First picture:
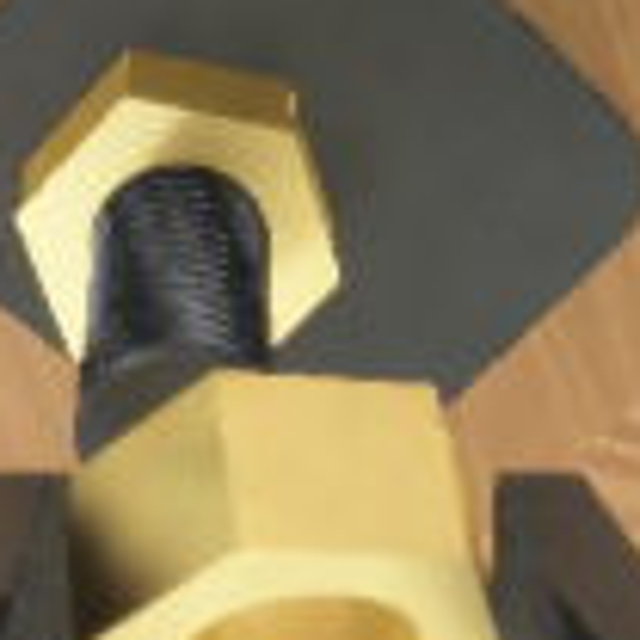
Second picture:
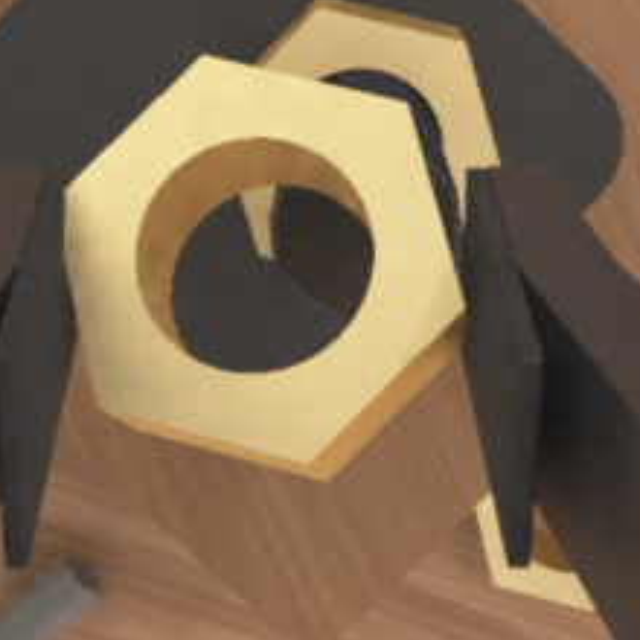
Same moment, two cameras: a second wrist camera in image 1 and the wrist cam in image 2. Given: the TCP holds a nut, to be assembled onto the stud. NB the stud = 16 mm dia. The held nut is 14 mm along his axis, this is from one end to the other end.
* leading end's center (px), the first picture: (271, 488)
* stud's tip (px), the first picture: (177, 442)
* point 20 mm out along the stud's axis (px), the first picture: (174, 590)
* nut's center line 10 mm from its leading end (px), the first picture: (290, 612)
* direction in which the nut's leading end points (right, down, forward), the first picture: [-0.13, -0.84, 0.53]
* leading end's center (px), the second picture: (278, 291)
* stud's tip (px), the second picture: (365, 228)
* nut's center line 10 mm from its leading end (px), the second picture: (260, 264)
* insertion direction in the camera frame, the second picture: [0.04, -0.22, 0.98]
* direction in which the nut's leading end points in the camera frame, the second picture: [0.13, 0.22, 0.97]
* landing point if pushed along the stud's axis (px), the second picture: (283, 256)
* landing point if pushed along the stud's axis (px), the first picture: (266, 412)
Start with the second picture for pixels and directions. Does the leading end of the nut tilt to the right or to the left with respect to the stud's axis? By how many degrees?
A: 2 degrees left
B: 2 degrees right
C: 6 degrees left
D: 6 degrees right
D
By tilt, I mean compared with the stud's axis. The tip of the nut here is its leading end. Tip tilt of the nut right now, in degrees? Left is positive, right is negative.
-6°
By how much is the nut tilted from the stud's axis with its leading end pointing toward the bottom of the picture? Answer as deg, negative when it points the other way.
+25
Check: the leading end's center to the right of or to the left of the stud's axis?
left
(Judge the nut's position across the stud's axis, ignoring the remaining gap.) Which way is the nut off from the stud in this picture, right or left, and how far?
Left, 6.7 mm
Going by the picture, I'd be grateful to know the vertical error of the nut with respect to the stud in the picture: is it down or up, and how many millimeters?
Down, 2.4 mm
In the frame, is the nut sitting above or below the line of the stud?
Below
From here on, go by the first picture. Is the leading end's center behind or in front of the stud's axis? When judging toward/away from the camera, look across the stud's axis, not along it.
in front
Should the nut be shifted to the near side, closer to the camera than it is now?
No
